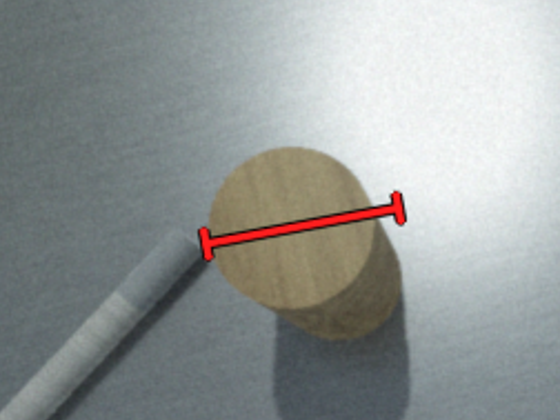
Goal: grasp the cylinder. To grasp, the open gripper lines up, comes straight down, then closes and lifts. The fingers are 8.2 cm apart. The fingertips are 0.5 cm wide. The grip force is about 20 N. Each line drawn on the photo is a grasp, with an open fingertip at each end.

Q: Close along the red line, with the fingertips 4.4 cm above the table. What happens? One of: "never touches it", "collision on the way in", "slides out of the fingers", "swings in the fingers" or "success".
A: success
